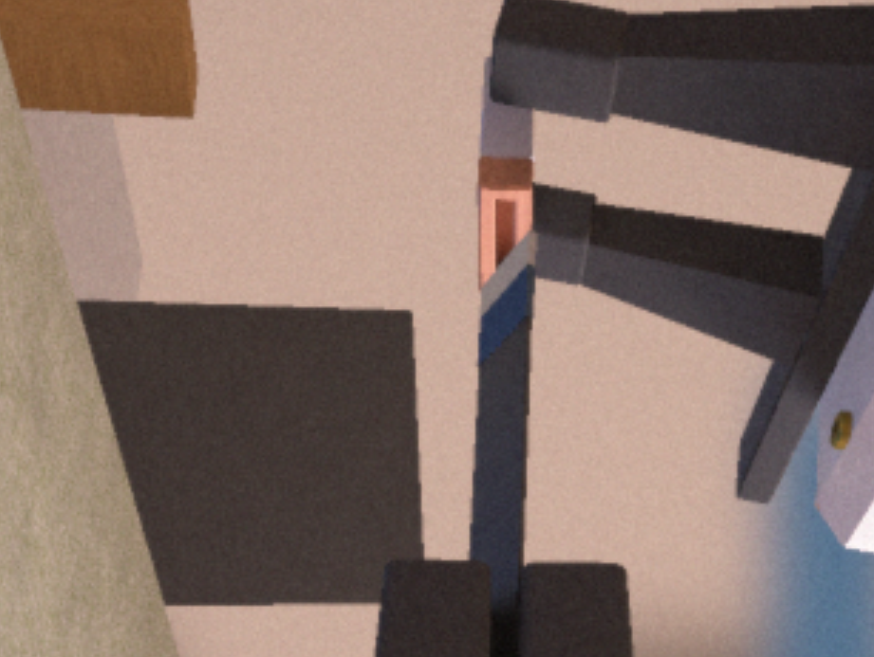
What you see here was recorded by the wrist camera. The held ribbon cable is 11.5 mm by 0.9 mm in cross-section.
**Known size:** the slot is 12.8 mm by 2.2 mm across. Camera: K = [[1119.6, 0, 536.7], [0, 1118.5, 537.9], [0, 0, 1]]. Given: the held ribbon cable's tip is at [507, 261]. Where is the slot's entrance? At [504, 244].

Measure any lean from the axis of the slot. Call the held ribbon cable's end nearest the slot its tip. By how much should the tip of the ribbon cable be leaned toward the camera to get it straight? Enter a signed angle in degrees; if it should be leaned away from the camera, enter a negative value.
-11°
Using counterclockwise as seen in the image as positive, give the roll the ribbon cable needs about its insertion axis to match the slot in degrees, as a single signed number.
25
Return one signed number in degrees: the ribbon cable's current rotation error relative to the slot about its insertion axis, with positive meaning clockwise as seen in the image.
25
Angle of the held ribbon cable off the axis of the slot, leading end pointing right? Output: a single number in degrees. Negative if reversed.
0
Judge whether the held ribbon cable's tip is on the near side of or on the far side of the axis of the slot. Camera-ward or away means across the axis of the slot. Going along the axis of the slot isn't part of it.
Near side
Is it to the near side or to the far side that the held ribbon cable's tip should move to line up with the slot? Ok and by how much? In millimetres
Far side, 8.4 mm
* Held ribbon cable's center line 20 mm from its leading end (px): [500, 431]
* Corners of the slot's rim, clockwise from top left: [495, 201], [514, 202], [512, 284], [495, 283]
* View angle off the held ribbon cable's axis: 55°
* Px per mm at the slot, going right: 8.5
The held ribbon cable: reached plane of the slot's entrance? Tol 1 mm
No
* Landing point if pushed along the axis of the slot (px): [510, 187]
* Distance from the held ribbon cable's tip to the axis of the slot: 8.4 mm
